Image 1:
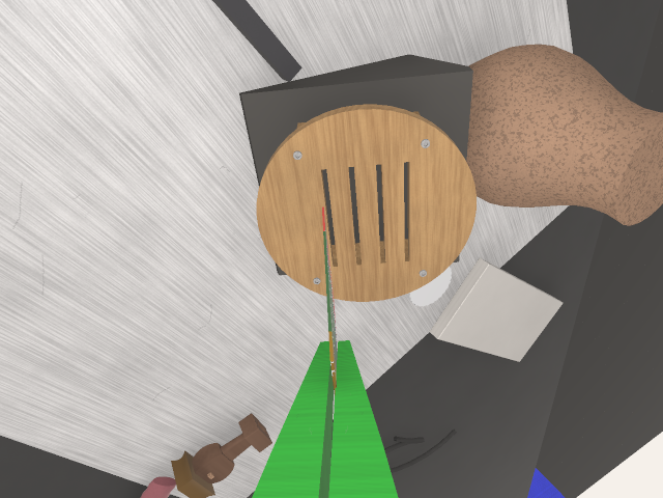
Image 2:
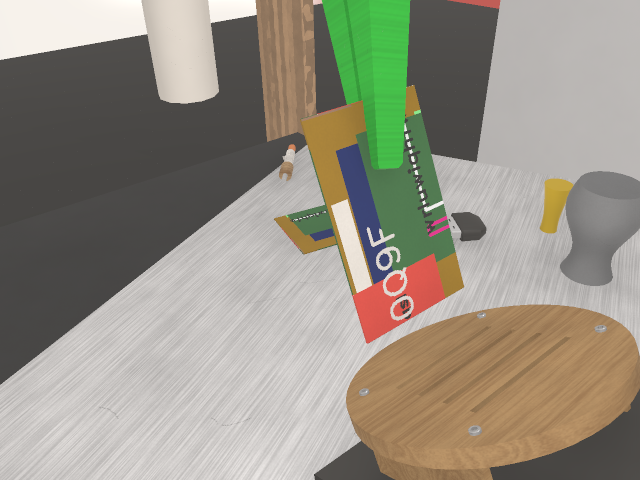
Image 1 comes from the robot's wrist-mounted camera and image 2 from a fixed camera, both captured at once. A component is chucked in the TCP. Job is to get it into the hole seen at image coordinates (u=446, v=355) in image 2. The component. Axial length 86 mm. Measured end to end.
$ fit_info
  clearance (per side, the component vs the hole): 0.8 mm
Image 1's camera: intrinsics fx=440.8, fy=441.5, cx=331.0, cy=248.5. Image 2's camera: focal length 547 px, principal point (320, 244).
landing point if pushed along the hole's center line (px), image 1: (329, 233)
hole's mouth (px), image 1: (330, 221)
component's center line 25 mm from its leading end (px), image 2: (402, 255)
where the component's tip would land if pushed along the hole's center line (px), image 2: (433, 362)
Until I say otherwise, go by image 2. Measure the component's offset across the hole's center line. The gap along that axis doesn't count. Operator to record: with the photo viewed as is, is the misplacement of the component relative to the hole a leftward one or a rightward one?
Leftward
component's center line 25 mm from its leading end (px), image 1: (330, 292)
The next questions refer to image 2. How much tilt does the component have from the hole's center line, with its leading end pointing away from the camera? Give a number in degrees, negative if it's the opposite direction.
2.5
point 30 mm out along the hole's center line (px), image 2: (425, 288)
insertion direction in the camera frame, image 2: [0.31, 0.93, 0.17]
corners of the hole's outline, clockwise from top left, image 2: (395, 387), (487, 326), (491, 326), (399, 389)
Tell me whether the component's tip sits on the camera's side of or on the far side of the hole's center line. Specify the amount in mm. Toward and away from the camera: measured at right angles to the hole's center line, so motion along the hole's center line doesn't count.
3.3 mm to the camera's side
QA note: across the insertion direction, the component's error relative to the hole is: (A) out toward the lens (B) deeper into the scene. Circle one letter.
A
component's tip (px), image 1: (328, 257)
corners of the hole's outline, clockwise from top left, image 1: (321, 169), (326, 169), (337, 266), (333, 266)
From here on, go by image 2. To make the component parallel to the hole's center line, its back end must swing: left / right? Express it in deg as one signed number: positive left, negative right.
1.9
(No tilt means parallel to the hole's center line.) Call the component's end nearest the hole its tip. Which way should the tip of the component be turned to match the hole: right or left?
Right
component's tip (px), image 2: (418, 313)
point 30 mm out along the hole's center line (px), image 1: (329, 256)
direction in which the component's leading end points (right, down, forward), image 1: [-0.04, -0.56, 0.83]
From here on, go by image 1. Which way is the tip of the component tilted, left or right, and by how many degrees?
Left, 3.2 degrees
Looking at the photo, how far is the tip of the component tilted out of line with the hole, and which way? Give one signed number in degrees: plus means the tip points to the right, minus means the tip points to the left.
-3.2°
